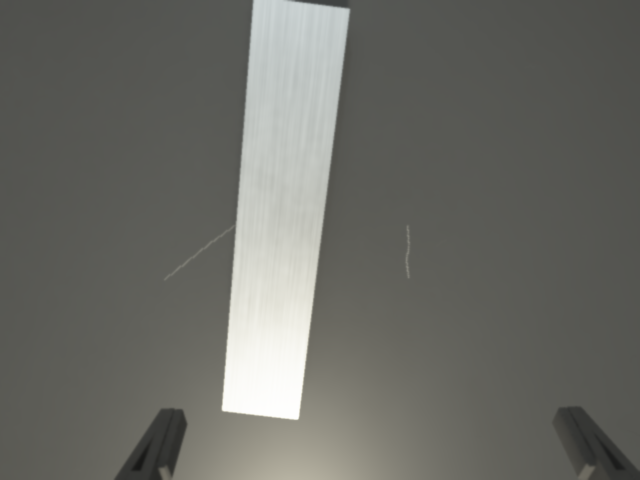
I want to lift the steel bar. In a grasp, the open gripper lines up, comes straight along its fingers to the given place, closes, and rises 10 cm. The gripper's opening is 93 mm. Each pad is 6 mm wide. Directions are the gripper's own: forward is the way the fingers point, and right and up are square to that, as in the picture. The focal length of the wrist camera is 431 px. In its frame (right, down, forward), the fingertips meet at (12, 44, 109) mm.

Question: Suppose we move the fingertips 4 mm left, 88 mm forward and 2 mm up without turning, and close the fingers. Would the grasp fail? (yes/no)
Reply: no
